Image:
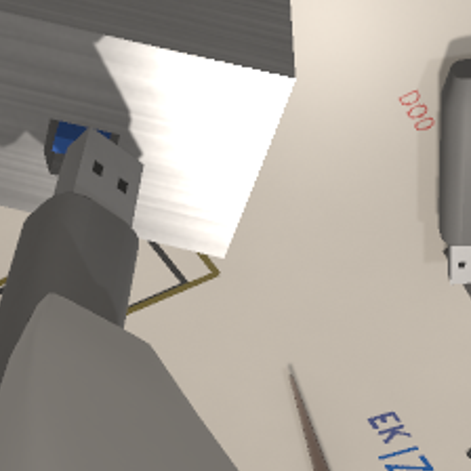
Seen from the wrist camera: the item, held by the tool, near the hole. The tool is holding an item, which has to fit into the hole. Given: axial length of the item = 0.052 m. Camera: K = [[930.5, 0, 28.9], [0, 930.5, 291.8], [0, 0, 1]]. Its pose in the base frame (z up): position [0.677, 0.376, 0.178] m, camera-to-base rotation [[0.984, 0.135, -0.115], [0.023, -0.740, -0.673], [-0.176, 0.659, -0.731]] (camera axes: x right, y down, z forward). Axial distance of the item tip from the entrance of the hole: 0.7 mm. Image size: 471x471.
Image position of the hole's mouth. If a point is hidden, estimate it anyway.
[78, 153]
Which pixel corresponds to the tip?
[98, 161]
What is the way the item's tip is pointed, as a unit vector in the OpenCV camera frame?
[0.21, -0.75, 0.63]
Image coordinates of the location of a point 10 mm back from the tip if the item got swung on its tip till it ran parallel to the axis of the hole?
[87, 211]
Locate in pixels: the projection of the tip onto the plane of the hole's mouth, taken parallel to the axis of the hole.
[99, 158]
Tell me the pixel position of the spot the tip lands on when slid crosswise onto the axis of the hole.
[77, 156]
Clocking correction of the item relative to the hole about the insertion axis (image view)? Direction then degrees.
CCW 27 deg
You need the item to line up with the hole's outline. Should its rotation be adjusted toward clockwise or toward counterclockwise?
It should be adjusted toward counterclockwise.
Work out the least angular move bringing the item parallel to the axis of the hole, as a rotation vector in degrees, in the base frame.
[-7, 2, 0]
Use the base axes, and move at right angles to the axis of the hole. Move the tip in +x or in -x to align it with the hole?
-x
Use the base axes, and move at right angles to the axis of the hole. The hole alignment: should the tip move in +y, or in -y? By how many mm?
0 mm
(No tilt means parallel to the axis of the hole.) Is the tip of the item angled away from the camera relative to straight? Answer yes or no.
no
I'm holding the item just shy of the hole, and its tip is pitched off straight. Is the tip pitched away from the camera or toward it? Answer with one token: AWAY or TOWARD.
TOWARD
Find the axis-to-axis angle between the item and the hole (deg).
8
